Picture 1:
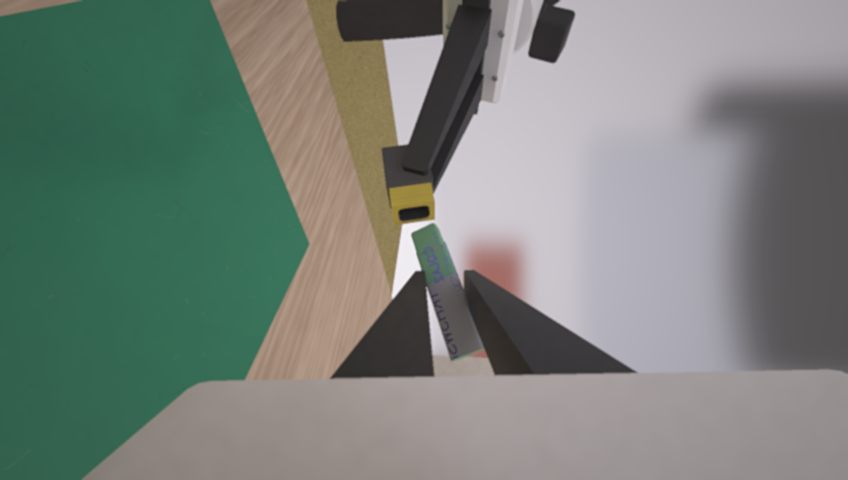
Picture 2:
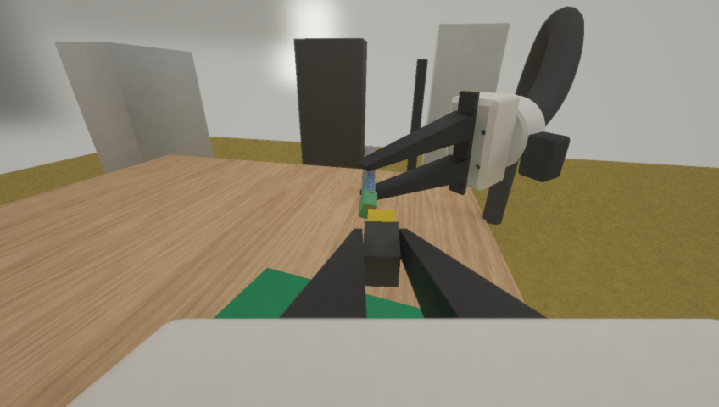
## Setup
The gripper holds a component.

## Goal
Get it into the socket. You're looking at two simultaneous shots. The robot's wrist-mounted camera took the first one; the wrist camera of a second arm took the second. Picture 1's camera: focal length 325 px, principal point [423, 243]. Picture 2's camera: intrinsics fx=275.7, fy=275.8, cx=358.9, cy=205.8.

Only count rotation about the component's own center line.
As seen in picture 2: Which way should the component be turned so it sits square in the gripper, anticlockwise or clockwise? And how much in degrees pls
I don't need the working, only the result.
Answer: Anticlockwise, 21.4°
